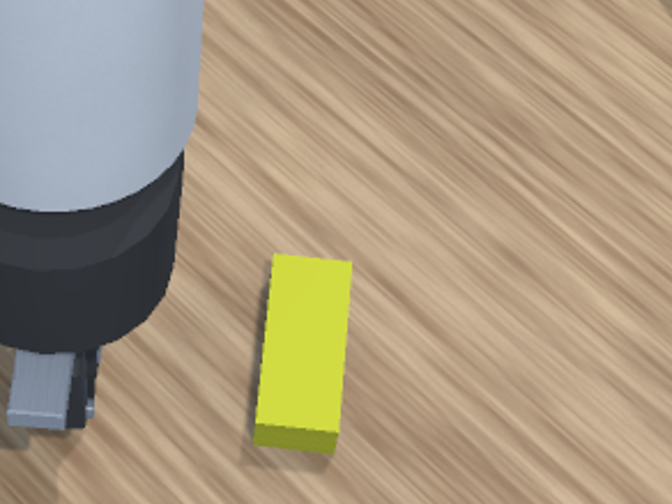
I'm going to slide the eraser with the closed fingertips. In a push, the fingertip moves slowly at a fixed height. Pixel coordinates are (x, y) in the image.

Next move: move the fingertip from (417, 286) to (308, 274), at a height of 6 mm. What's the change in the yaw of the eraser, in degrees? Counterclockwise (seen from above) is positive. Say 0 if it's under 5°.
31
